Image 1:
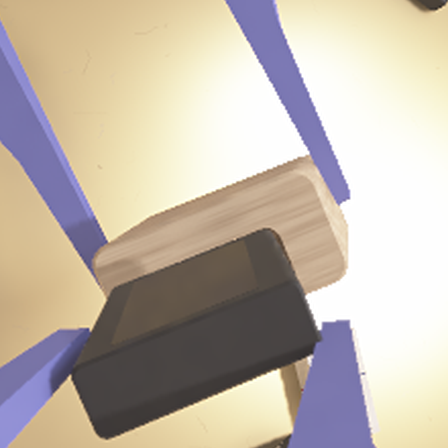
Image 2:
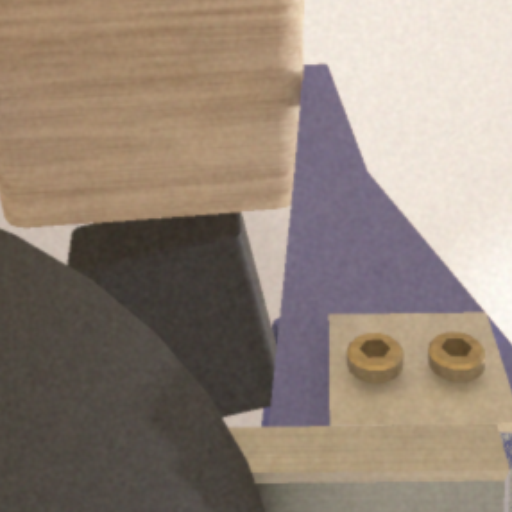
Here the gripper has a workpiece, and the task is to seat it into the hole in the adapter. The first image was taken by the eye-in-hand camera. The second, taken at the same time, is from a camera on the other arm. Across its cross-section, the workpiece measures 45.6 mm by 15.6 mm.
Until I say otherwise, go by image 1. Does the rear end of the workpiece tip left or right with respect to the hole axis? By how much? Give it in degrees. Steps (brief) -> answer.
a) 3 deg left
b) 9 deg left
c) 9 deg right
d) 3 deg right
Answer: Tip at x=200, y=283
50 mm back along its center line: x=200, y=326
If it were straight, that would be at x=163, y=332
The difference has a component of 37.2 px right
At about 4.67 px/mm, that's 37.2 / 4.67 = 8.0 mm
Its rear end leans asin(8.0 / 50) = 9° that way, so its tip points left
Final answer: c
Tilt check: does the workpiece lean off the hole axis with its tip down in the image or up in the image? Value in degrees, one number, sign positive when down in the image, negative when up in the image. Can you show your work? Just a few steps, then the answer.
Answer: Tip at x=200, y=283
50 mm back along its center line: x=200, y=326
If it were straight, that would be at x=163, y=332
The difference has a component of 4.5 px up in the image
At about 4.49 px/mm, that's 4.5 / 4.49 = 1.0 mm
Its rear end leans asin(1.0 / 50) = 1° that way, so its tip points down in the image
Final answer: 1
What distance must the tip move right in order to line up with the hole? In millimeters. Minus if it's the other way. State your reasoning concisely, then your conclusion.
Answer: Tip at x=200, y=283, hole at x=208, y=286
Gap along the axis ≈ 20.8 mm
Pushed straight in, it lands at x=212, y=268
Its miss has a component of 3.9 px right
Scale that way ≈ 3.45 px/mm
Offset = 3.9 / 3.45 = 1.1 mm
Final answer: -1.1
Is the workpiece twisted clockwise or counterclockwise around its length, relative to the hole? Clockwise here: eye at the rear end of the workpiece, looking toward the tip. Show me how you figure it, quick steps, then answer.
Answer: Across its tip, its midline runs from x=121, y=314 to x=277, y=253
Matched to the hole, that would run from x=122, y=316 to x=276, y=251
So it's rolled about 2° clockwise
Final answer: clockwise
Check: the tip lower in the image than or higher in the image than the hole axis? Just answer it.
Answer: higher
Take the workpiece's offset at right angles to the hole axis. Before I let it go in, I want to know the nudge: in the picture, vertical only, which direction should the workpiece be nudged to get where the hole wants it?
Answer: Down
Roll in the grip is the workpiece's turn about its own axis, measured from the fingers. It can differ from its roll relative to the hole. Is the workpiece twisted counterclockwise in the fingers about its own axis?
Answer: yes
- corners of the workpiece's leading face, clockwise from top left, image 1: x=111, y=290, x=268, y=229, x=286, y=276, x=132, y=338
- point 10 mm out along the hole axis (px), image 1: x=203, y=293
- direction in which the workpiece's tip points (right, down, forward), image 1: [-0.22, -0.11, 0.97]
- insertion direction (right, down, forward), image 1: [-0.06, -0.13, 0.99]
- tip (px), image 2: x=154, y=230
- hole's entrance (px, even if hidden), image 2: x=136, y=158
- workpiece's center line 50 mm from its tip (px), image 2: x=194, y=344
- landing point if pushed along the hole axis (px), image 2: x=147, y=169
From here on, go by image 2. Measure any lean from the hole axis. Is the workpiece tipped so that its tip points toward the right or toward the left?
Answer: Its tip points toward the left.
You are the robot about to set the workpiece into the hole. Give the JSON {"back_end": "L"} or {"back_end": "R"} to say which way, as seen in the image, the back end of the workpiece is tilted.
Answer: {"back_end": "R"}
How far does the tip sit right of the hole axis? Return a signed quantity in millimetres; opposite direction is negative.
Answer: 2.3
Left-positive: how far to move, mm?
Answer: 2.3 mm
